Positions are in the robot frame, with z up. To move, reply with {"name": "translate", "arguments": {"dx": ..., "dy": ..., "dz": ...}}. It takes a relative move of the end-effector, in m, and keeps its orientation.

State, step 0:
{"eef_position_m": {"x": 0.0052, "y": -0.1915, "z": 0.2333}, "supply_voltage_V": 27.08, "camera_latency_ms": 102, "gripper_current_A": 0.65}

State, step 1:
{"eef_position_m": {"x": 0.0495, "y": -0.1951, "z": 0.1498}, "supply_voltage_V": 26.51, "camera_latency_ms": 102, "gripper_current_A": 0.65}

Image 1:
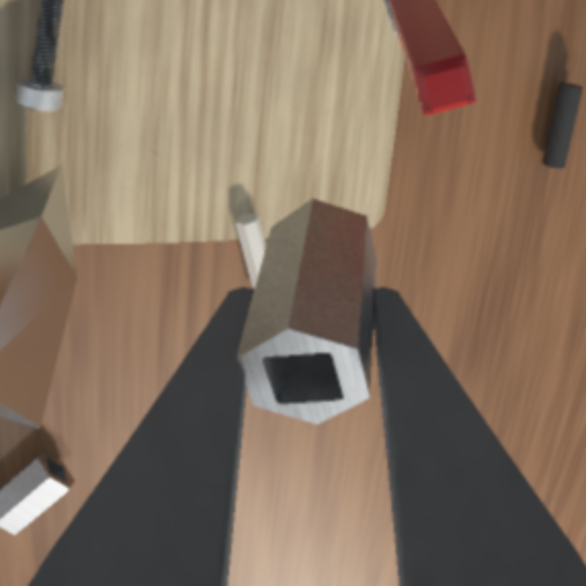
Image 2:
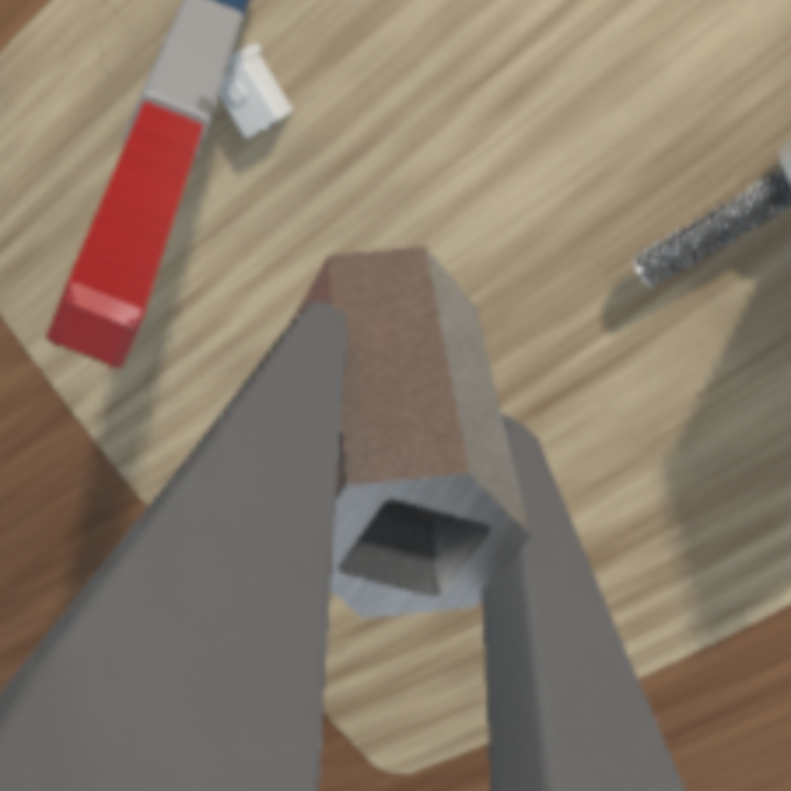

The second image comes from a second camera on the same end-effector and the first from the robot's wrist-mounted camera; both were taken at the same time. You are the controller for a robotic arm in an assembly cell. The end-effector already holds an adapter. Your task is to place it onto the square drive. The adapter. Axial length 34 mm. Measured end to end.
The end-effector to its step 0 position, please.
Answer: {"name": "translate", "arguments": {"dx": -0.0443, "dy": 0.0036, "dz": 0.0835}}

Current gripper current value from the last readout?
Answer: 0.65 A
